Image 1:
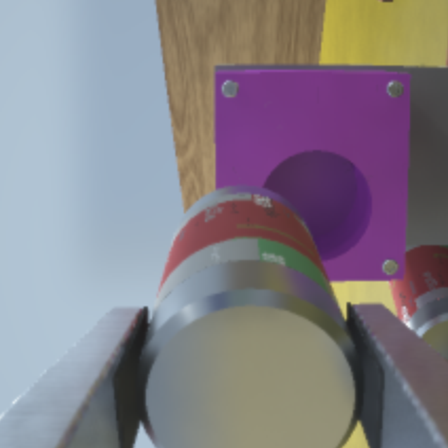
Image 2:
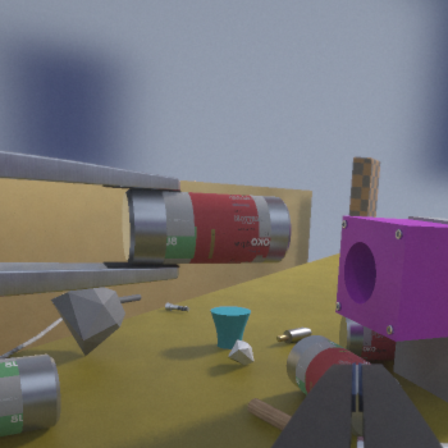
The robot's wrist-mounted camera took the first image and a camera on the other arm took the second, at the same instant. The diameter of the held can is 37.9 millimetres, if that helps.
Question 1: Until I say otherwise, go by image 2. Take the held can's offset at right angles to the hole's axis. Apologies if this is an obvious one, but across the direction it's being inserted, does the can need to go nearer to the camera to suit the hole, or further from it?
further
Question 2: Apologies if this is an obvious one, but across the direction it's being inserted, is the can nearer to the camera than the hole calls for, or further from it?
nearer
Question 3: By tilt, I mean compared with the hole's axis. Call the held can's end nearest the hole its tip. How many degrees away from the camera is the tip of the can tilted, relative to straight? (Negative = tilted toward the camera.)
-2°
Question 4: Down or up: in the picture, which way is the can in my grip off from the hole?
up
